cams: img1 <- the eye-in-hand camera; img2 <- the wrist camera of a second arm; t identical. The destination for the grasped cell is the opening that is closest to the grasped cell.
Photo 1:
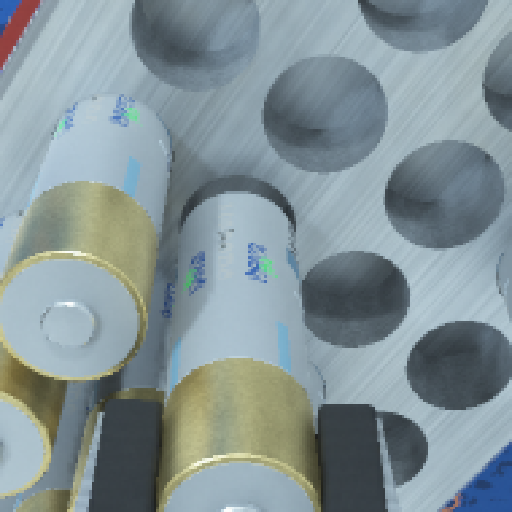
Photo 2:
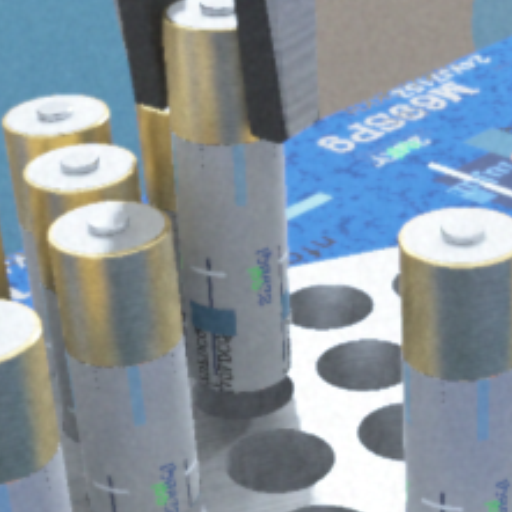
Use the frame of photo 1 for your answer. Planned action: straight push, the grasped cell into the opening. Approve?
Yes. It's lined up and straight, so push it straight in.
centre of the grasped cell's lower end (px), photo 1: (237, 244)
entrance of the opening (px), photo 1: (237, 229)
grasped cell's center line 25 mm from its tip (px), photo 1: (238, 328)
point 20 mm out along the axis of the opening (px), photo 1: (235, 293)
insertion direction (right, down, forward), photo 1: [0.01, -0.57, 0.83]
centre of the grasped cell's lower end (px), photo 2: (240, 366)
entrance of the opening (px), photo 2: (243, 390)
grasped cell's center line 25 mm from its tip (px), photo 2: (233, 240)
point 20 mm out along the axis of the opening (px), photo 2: (234, 292)
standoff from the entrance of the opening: 5.1 mm
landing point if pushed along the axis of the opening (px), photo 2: (243, 390)
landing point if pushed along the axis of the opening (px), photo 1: (237, 229)
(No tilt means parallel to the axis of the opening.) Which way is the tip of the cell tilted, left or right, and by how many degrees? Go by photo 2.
Left, 2 degrees
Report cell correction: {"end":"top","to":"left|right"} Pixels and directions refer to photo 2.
{"end":"top","to":"left"}
